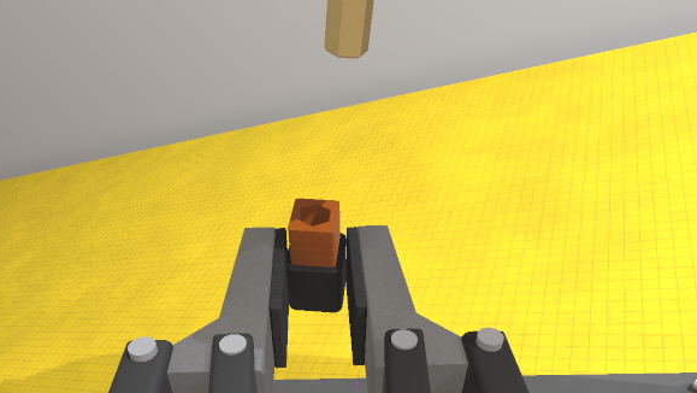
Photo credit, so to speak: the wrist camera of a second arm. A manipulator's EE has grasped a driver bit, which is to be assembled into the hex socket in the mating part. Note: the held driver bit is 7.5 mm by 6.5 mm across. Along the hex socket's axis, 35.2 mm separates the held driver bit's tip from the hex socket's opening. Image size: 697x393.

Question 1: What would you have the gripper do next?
Tilt the driver bit's tail end 6° left and 4° closer to the camera, pivoting on its tip. Roll it 16° counterclockwise, as seen from its tail end. Shift the driver bit 0.007 m left and 0.001 m farther from the camera. Then guide it straight in.
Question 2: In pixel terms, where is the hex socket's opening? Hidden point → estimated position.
(314,214)
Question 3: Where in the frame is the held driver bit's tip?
(345,52)
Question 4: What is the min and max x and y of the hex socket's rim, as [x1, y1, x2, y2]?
[297, 204, 330, 225]
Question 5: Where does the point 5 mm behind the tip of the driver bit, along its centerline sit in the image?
(348,20)
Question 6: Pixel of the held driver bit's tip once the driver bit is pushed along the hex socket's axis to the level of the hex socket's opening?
(345,217)
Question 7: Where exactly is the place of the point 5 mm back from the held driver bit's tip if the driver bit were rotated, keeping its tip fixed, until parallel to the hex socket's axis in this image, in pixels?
(345,21)
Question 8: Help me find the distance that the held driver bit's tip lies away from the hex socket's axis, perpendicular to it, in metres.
0.007 m
